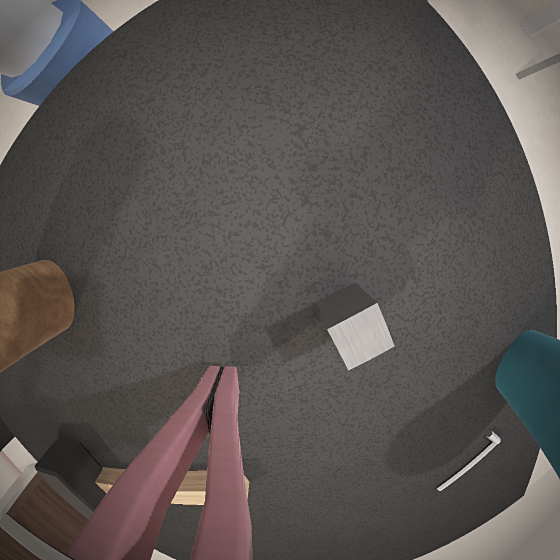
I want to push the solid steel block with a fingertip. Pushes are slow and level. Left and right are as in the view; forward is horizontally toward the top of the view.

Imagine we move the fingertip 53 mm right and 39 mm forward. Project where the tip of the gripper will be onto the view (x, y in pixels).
(331, 310)

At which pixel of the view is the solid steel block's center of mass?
(352, 323)

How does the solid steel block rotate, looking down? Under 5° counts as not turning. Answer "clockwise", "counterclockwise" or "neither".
clockwise
